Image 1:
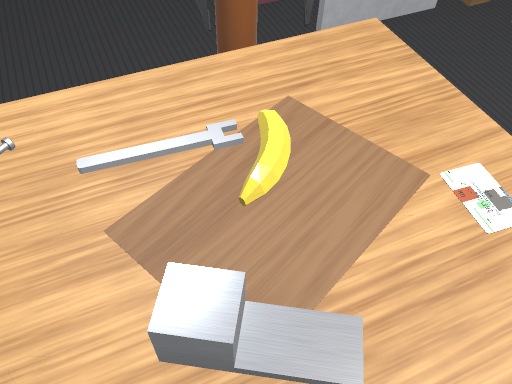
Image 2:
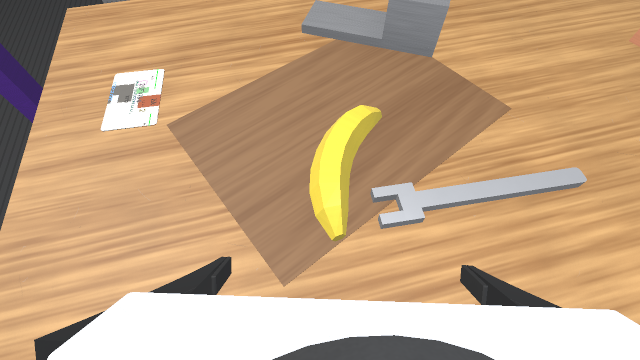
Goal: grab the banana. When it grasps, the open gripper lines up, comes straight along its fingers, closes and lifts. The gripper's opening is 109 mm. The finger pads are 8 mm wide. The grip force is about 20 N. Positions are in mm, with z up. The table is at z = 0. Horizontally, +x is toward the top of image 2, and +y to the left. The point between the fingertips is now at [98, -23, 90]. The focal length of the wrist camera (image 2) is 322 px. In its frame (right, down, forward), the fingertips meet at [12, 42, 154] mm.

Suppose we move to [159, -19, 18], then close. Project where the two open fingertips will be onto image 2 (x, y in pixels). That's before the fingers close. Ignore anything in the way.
[259, 215] and [401, 219]

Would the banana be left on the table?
Yes.
